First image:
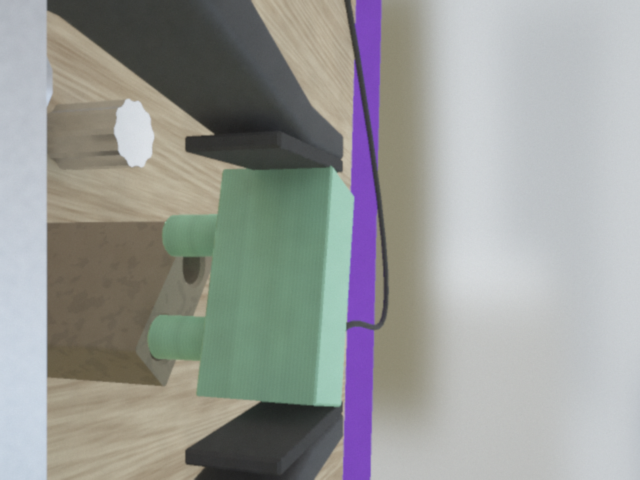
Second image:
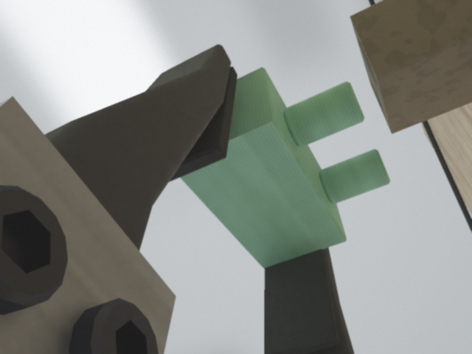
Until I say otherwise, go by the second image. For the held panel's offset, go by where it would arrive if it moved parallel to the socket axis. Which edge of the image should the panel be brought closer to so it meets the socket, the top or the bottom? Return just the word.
top
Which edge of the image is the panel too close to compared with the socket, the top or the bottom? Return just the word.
bottom
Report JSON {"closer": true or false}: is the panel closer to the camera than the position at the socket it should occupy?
{"closer": true}
